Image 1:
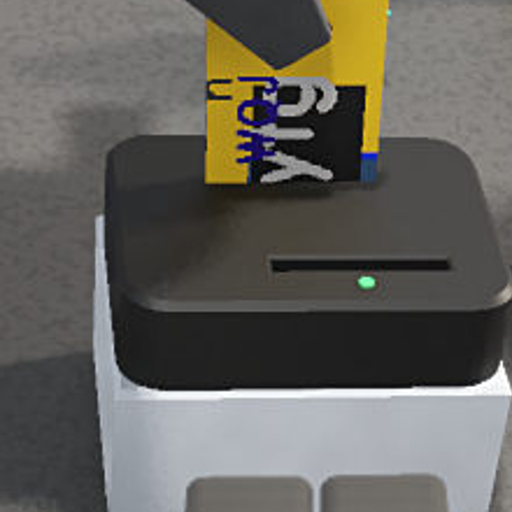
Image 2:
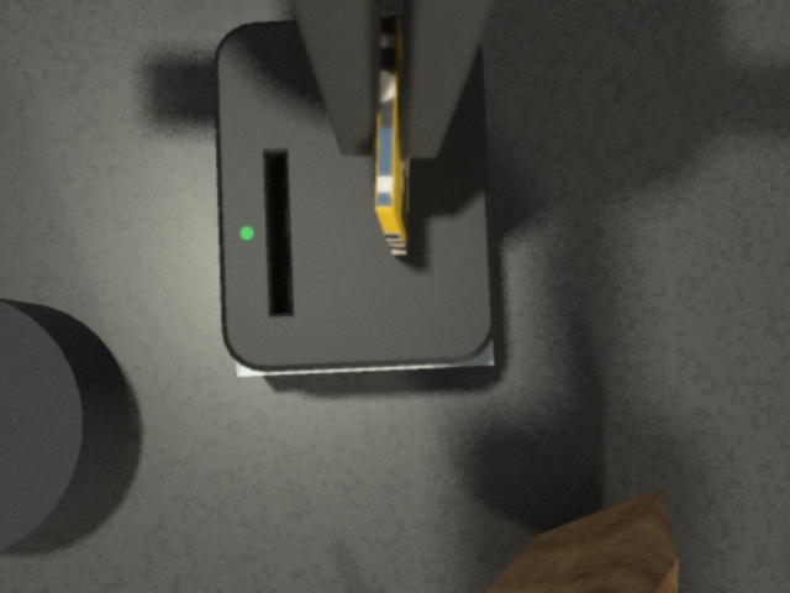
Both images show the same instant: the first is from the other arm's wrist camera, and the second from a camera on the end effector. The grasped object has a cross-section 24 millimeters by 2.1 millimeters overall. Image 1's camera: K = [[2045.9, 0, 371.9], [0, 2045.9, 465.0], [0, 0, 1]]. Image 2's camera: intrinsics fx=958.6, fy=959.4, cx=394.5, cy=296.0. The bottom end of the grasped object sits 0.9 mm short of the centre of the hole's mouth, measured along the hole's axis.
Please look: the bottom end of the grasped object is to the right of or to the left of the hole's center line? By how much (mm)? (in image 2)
18.7 mm right
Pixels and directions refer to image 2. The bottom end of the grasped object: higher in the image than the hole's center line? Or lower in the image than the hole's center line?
higher
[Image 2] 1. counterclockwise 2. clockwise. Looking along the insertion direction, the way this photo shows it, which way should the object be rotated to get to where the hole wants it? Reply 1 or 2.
1
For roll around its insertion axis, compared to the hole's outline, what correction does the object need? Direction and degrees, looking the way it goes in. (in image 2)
Counterclockwise 4°
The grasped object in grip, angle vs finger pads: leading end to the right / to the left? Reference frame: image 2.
right
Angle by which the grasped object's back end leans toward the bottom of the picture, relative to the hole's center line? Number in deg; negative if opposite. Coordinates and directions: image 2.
-3
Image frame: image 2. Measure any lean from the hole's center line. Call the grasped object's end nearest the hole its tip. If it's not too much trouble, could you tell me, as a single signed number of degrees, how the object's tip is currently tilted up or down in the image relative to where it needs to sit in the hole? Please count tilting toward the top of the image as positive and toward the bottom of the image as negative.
-3°
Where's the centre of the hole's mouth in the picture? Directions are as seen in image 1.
(361,263)
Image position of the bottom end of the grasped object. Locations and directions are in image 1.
(290,178)
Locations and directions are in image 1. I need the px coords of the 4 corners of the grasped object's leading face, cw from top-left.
(206,174), (373,173), (375,182), (206,183)
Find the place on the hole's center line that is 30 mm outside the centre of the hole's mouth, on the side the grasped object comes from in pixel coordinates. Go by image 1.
(386,71)
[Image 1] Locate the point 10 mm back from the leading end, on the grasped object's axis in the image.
(293,120)
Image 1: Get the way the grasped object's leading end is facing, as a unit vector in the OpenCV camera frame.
[-0.06, 0.71, 0.70]
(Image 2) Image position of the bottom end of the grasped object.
(401,177)
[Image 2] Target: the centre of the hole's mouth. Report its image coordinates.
(278,232)
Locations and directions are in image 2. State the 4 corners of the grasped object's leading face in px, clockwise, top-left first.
(396,100), (410,100), (406,255), (392,255)
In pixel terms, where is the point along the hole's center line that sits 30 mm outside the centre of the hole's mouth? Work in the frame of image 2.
(244,198)
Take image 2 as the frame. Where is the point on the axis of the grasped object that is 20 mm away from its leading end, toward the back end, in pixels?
(393,138)
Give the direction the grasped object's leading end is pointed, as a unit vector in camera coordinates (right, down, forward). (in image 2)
[0.06, 0.13, 0.99]
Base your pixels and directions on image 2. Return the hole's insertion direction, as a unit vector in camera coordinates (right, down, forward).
[0.01, 0.07, 1.00]
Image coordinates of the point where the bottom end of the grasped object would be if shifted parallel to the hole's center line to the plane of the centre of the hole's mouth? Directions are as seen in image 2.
(401,178)
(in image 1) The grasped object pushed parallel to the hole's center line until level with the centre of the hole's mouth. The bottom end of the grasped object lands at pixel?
(290,183)
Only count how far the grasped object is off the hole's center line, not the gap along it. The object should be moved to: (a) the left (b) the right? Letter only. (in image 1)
b
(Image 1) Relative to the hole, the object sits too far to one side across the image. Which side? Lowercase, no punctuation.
left
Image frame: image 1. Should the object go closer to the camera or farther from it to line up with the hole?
Closer
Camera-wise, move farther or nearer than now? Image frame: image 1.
Nearer
